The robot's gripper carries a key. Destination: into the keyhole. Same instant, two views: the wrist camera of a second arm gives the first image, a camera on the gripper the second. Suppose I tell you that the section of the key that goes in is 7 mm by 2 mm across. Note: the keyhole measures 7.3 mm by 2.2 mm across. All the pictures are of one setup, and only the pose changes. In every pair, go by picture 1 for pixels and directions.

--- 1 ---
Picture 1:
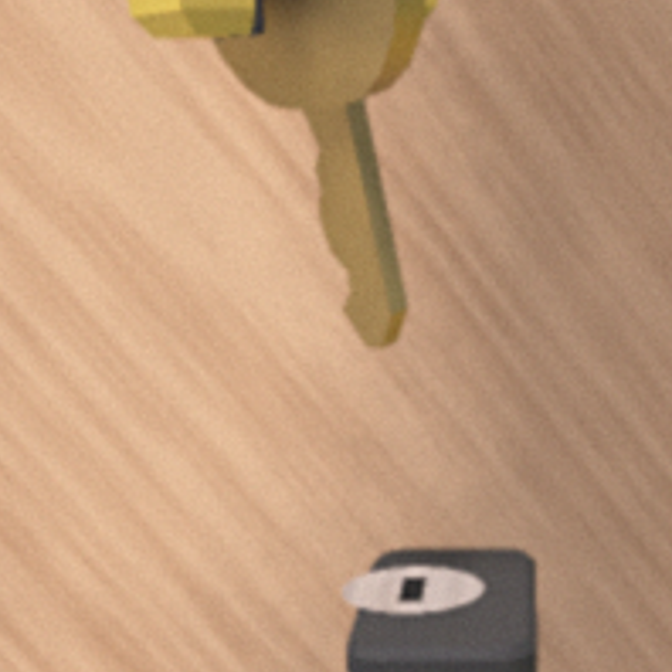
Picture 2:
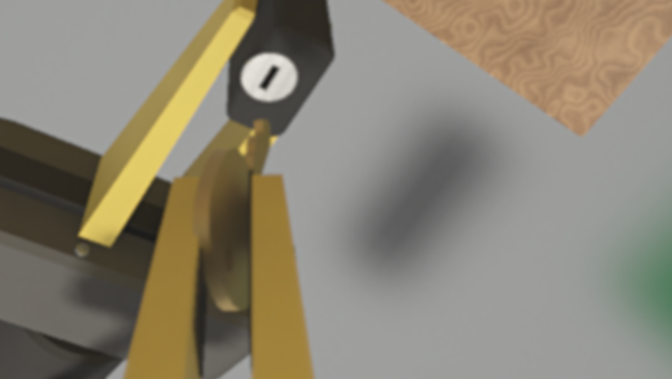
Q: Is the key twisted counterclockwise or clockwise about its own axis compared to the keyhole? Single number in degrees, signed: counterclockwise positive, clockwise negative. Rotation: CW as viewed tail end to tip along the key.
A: 43
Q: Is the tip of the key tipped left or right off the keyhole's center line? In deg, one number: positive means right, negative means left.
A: 10
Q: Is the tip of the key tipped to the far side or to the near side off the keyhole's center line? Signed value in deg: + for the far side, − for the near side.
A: 5
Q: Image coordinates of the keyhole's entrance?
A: [412, 589]
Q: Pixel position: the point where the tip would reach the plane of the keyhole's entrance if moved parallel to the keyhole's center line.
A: [392, 585]

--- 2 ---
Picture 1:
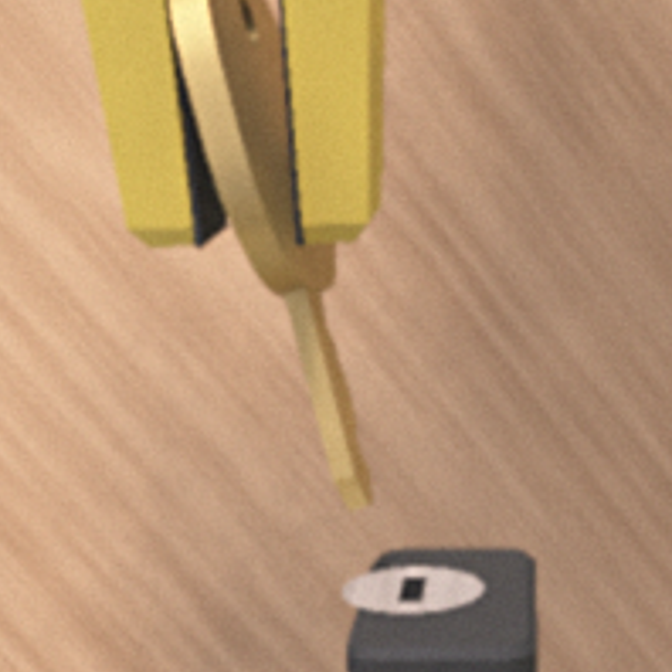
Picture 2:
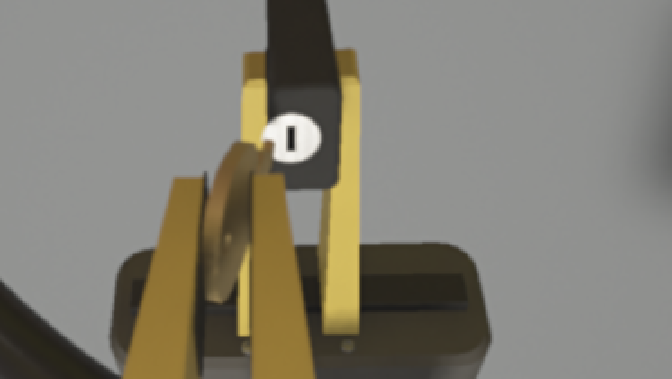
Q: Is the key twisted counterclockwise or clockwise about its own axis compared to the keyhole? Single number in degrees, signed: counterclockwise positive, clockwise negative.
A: -4
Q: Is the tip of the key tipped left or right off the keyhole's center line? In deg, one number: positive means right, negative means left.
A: 12
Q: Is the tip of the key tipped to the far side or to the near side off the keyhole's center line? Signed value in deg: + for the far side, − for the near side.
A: -12
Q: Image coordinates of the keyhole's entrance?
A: [412, 589]
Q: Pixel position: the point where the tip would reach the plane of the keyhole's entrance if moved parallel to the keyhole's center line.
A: [364, 580]

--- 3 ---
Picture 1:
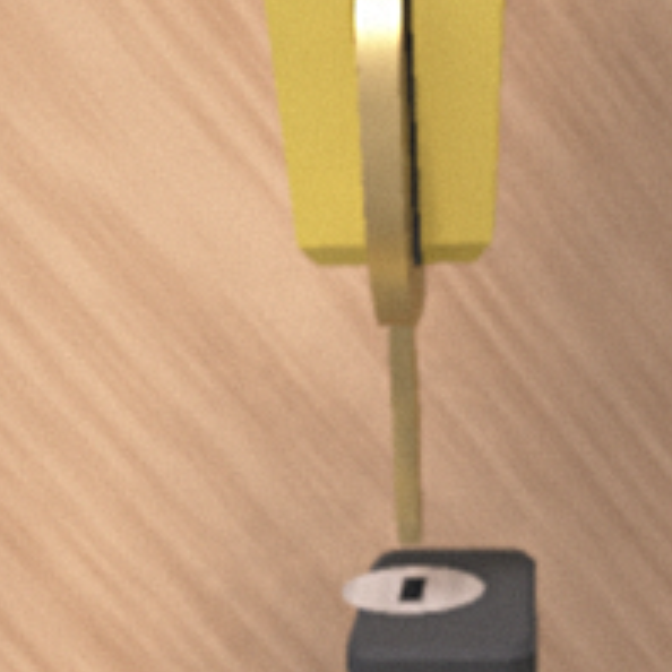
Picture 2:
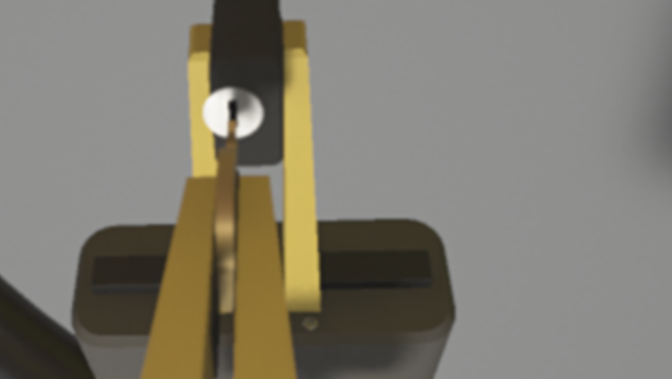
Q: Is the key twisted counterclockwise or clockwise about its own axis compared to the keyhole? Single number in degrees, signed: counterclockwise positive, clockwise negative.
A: 0
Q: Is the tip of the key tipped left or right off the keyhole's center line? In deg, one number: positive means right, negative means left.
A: 0
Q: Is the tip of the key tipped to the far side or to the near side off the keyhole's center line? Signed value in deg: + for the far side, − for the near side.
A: 0
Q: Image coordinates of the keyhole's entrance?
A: [412, 589]
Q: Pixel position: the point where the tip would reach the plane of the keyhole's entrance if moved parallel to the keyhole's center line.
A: [412, 589]

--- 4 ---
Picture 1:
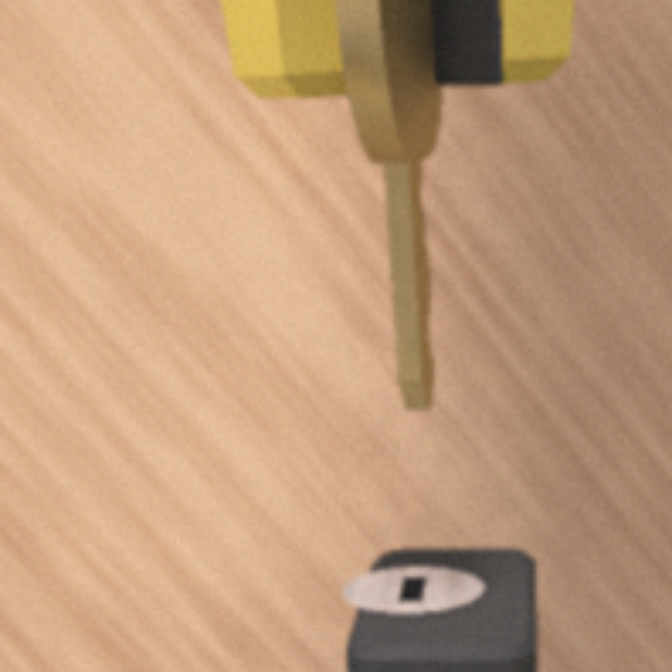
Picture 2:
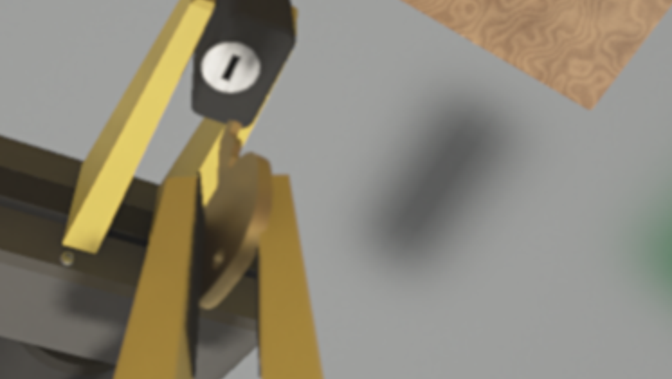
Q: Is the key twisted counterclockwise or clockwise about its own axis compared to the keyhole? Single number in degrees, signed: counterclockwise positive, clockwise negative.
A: -6
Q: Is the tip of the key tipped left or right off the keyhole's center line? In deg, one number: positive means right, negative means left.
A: 2
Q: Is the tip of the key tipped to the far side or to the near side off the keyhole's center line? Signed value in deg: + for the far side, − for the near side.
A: 0
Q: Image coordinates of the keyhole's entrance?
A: [412, 589]
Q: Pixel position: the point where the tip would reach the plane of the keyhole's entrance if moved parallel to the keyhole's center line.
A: [425, 602]
